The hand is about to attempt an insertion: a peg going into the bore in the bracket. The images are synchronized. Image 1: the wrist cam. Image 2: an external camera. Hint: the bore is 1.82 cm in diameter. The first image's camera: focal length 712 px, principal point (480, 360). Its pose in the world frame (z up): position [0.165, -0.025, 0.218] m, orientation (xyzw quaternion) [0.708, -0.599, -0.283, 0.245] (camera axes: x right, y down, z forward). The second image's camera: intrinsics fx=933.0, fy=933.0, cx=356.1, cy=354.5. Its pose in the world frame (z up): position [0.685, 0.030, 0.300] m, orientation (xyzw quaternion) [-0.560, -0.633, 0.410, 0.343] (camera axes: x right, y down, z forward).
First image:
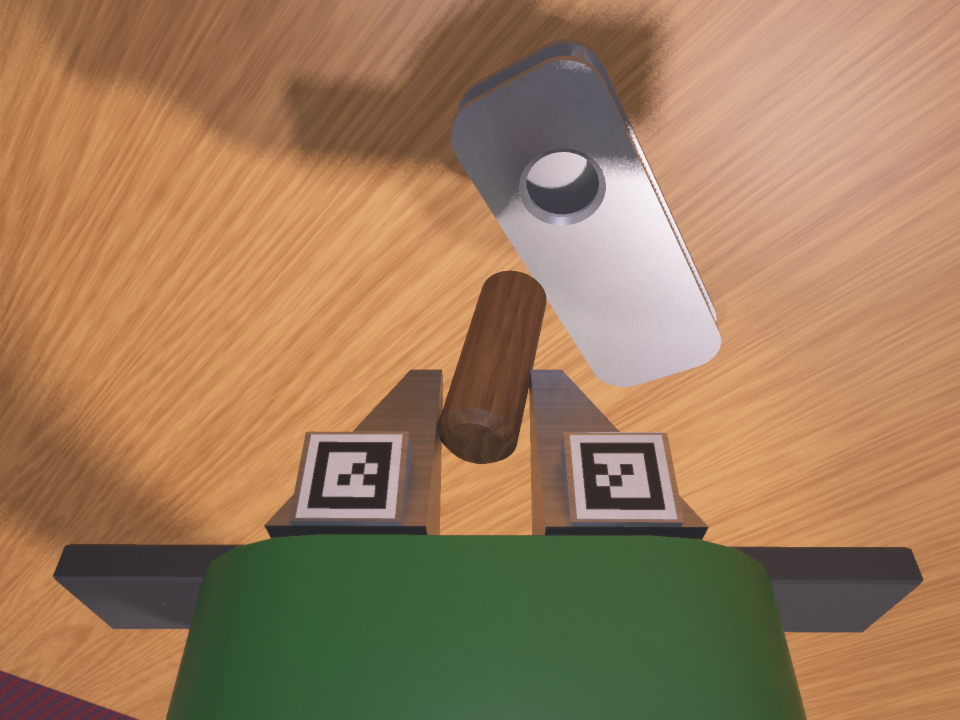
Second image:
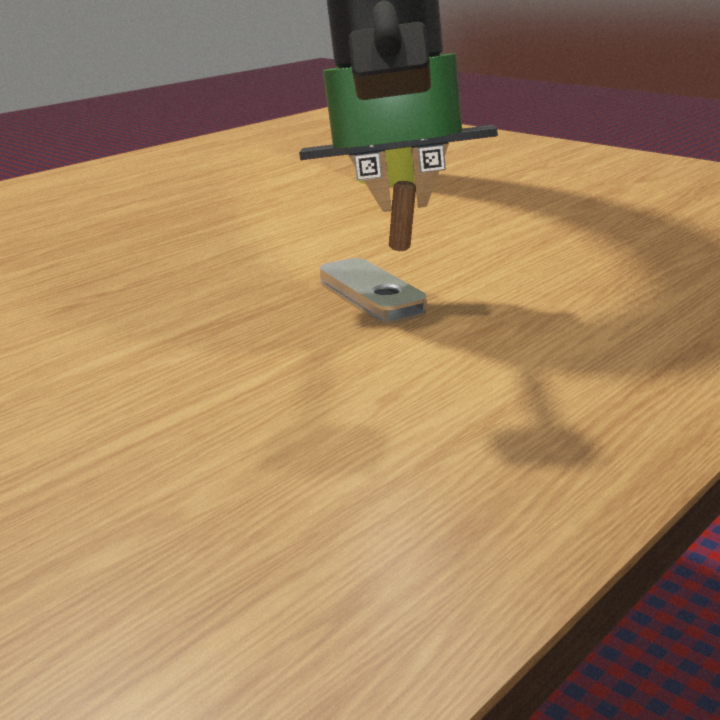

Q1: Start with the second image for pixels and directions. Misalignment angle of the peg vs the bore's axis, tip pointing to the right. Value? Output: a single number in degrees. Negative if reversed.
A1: -5.2

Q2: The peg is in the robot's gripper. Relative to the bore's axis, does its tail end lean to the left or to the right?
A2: Right

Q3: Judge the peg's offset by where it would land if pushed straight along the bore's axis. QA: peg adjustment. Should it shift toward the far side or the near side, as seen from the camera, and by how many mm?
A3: Near side, 13.8 mm

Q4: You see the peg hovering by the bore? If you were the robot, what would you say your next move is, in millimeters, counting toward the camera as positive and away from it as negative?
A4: +13.8 mm
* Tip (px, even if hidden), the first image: (514, 292)
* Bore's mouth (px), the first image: (562, 188)
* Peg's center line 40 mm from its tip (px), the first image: (482, 415)
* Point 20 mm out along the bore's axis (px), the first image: (560, 233)
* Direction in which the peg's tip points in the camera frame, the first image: [0.20, -0.67, 0.72]
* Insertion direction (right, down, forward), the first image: [0.11, -0.69, 0.72]
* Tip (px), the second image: (399, 248)
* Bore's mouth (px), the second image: (386, 289)
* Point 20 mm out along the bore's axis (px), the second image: (386, 262)
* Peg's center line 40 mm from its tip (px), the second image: (404, 193)
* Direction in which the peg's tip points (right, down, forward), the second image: [-0.06, 0.90, 0.44]
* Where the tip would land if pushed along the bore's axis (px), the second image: (399, 282)
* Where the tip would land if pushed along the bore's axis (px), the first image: (521, 232)
